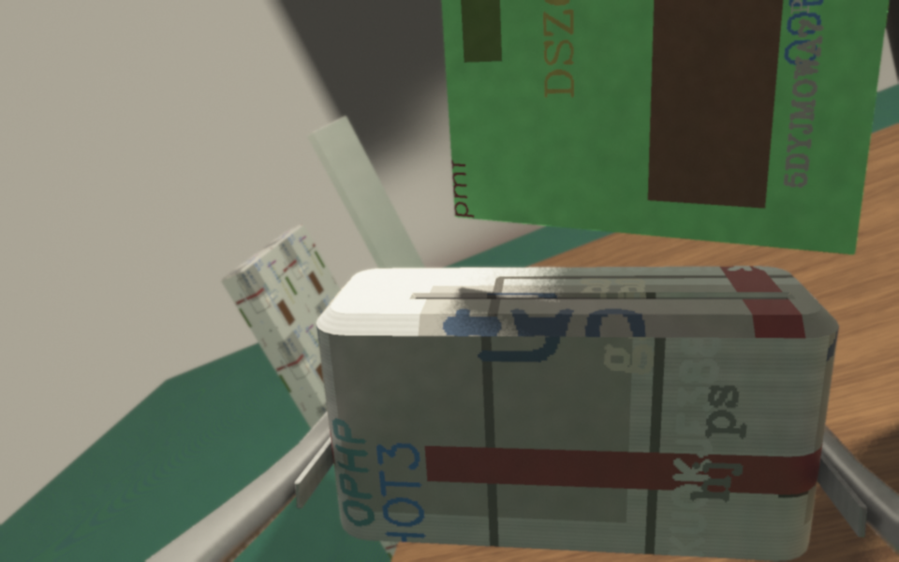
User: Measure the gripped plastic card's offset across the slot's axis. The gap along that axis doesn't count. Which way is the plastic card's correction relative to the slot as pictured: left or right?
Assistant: Left
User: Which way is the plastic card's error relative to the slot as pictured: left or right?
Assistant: Right
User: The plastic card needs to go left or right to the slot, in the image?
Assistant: Left
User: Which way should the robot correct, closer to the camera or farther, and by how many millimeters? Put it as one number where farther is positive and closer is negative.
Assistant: +6 mm
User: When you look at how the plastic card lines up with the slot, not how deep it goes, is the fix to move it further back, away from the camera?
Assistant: Yes
